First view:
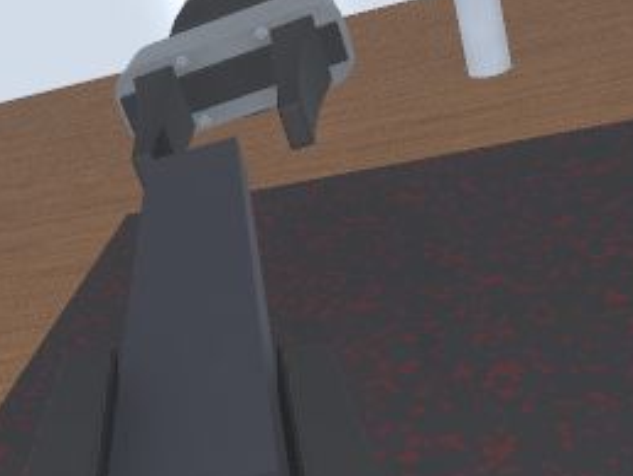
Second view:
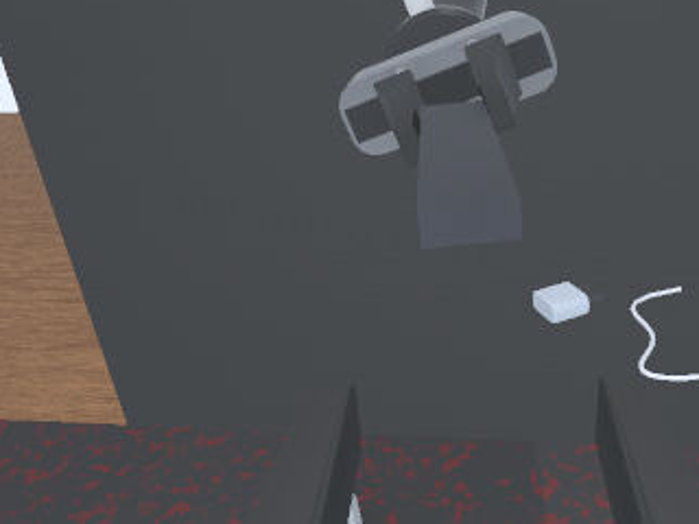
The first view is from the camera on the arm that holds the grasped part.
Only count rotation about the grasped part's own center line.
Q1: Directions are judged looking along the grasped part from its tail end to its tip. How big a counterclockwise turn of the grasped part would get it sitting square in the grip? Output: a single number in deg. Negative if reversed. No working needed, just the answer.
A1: -16
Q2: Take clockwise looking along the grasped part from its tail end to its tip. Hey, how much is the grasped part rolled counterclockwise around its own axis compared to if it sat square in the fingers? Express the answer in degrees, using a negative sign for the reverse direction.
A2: 16
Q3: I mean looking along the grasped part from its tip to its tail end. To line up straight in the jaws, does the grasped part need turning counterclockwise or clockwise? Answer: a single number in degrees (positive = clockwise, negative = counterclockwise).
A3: -16
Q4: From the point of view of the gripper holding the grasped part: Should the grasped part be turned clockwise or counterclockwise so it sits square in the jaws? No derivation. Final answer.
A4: Clockwise
